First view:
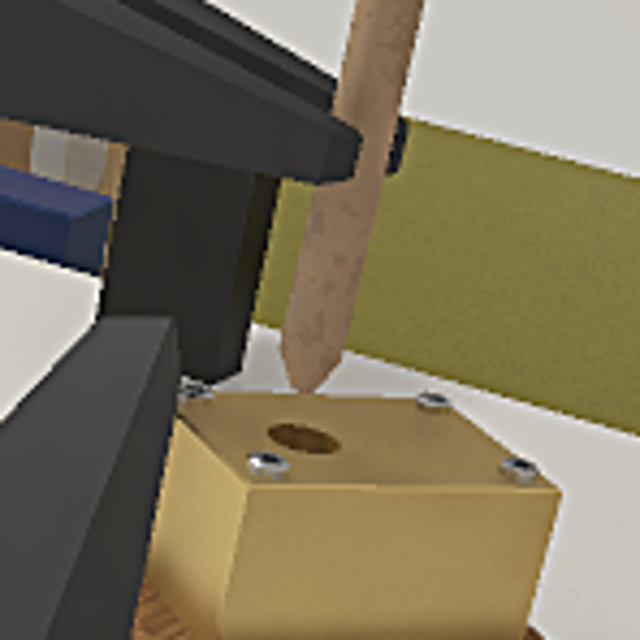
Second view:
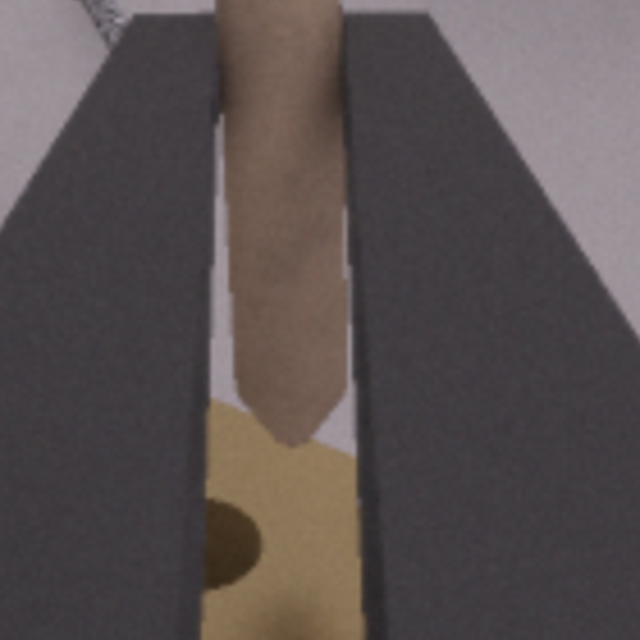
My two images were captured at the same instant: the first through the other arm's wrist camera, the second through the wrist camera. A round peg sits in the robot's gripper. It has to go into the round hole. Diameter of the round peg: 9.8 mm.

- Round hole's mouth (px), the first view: [303, 439]
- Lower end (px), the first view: [302, 390]
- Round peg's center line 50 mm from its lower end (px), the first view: [374, 73]
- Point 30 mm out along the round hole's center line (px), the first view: [343, 261]
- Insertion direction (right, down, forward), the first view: [-0.20, 0.93, 0.31]
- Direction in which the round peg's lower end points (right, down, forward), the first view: [-0.21, 0.94, 0.28]
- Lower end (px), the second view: [292, 434]
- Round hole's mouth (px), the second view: [195, 543]
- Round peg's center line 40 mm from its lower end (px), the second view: [279, 50]
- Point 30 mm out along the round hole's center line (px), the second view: [186, 277]
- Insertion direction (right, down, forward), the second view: [0.06, 0.85, 0.53]
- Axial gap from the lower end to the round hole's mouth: 10.9 mm
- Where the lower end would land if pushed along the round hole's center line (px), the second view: [292, 525]
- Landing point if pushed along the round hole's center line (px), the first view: [287, 455]
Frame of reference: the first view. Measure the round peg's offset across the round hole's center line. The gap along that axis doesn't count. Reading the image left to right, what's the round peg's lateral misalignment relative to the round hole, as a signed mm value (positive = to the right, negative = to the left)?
-1.9 mm
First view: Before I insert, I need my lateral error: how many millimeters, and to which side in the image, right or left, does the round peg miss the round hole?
1.9 mm, left
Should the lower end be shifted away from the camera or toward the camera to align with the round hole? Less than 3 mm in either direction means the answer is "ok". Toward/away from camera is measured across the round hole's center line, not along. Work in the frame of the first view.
Away
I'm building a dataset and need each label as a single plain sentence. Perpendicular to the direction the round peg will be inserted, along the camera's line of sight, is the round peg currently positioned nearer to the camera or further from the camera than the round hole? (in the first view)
It is positioned nearer to the camera.
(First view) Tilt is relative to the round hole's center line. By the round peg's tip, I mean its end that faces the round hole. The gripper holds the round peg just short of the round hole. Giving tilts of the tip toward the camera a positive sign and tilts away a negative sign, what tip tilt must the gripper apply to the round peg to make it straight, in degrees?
-2°
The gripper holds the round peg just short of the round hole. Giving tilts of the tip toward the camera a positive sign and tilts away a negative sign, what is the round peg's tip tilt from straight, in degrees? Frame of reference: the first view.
+2°
